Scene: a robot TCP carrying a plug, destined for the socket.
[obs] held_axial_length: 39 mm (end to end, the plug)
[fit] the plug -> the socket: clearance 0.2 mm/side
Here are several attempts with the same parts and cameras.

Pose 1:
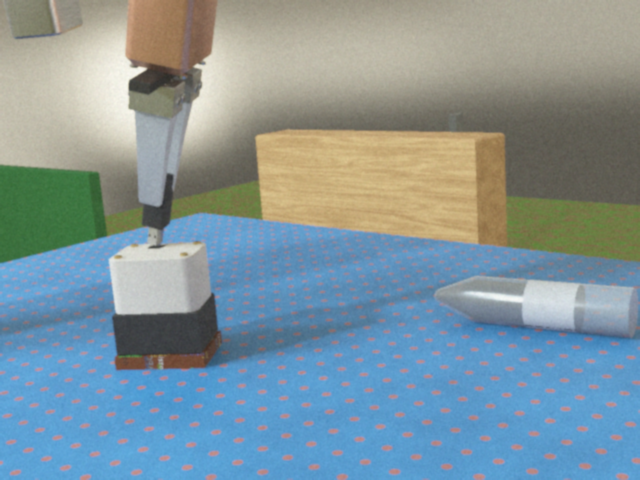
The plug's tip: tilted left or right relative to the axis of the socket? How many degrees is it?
left, 11°
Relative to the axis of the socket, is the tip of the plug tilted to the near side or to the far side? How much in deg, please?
far side, 15°
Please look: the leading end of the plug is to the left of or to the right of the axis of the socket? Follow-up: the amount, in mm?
left, 1 mm
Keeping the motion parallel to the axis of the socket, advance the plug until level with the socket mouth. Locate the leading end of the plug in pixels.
(154,246)
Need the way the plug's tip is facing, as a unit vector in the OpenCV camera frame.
[-0.16, 0.89, 0.42]

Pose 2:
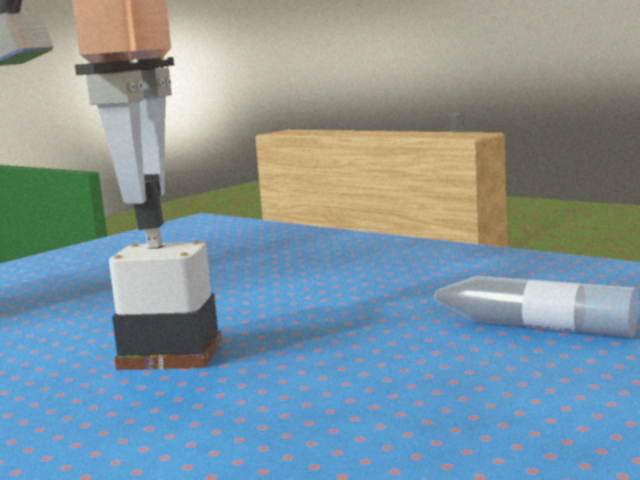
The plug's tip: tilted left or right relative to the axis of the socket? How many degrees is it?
right, 4°
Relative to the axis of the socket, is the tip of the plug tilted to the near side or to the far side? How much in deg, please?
near side, 2°
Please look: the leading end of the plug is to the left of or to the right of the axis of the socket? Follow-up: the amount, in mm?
left, 1 mm
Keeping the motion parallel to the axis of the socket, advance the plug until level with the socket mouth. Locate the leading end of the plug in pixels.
(155,247)
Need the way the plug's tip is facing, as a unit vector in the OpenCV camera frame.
[0.14, 0.97, 0.20]

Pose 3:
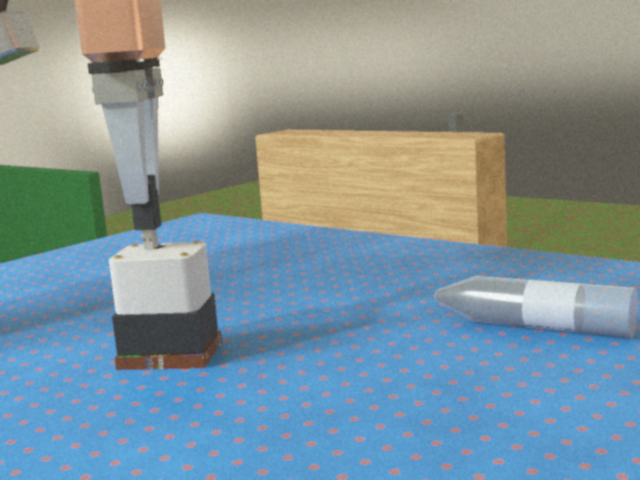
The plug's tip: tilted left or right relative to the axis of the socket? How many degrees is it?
0°
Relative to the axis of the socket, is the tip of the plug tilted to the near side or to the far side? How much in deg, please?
0°
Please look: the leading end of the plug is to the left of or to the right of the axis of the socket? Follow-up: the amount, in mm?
left, 3 mm
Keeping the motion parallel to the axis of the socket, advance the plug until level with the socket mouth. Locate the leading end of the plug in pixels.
(150,248)
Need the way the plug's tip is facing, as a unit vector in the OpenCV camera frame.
[0.07, 0.97, 0.22]

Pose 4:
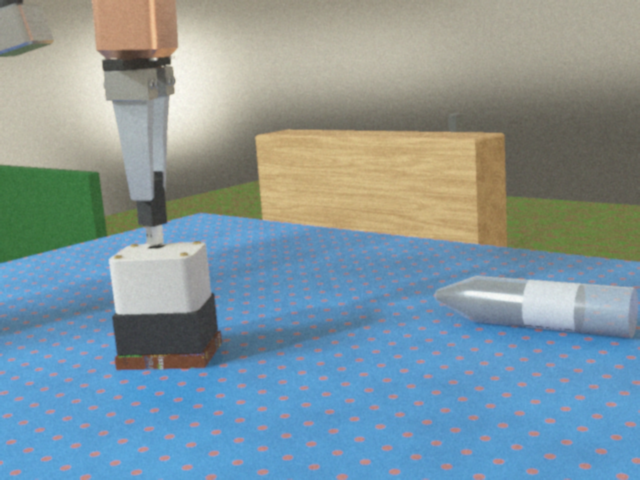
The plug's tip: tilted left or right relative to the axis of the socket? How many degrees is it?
left, 2°
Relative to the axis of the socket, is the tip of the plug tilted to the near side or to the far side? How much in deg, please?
far side, 2°
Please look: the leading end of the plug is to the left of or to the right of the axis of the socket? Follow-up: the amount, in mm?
left, 1 mm
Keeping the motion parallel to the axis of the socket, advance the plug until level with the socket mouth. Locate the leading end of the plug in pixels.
(154,245)
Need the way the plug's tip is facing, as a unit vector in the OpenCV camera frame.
[0.04, 0.97, 0.24]

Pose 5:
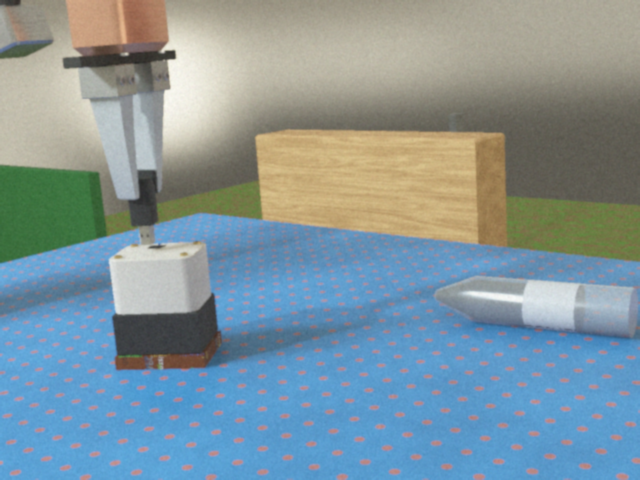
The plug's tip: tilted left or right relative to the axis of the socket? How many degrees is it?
0°
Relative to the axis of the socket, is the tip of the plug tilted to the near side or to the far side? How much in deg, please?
0°
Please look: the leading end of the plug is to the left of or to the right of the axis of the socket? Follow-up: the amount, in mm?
left, 5 mm
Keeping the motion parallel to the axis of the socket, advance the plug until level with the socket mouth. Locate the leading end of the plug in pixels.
(148,251)
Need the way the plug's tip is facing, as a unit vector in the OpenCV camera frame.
[0.07, 0.97, 0.22]

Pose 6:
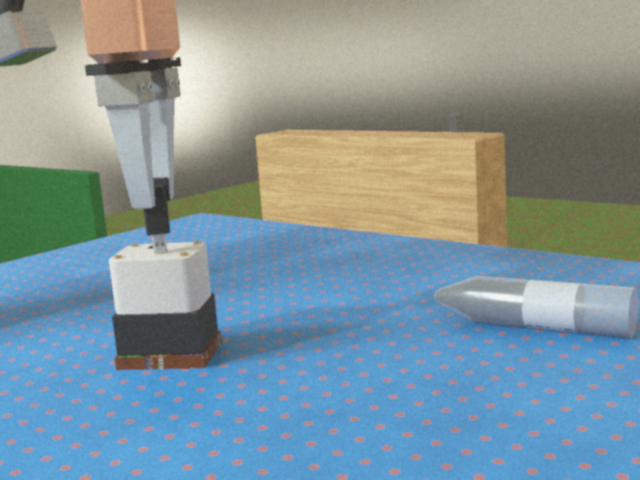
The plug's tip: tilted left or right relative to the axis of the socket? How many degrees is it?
0°
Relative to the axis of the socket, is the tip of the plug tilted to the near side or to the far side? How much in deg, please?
0°
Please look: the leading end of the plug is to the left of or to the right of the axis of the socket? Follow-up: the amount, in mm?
right, 2 mm
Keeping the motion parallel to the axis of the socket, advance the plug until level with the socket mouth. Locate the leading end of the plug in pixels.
(160,253)
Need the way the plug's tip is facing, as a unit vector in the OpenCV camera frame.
[0.07, 0.97, 0.22]

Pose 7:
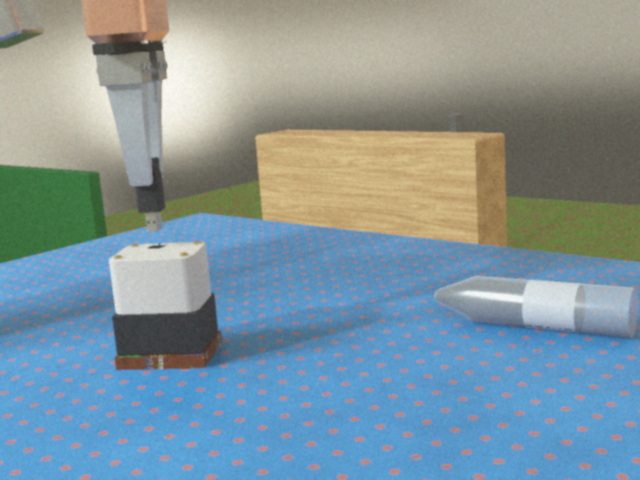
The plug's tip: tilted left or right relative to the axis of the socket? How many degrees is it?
0°
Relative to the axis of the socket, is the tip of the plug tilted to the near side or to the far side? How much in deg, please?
0°
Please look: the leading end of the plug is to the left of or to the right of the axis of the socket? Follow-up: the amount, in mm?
0 mm
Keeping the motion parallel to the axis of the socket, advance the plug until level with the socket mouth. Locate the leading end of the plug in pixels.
(156,247)
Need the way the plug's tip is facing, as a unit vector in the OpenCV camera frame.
[0.07, 0.97, 0.22]

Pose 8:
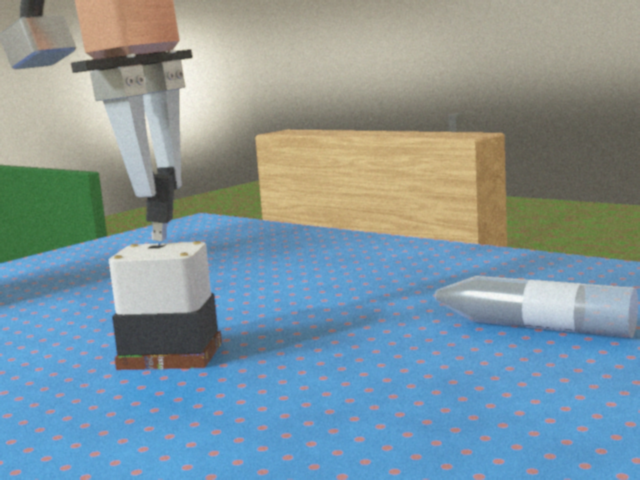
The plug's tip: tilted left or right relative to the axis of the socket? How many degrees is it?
left, 9°
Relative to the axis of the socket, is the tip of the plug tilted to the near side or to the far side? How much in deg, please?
far side, 4°
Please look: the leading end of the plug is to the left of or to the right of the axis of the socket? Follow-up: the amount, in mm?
right, 2 mm
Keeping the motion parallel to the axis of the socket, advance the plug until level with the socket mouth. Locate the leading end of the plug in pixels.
(159,244)
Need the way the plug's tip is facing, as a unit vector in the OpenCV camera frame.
[-0.09, 0.96, 0.26]
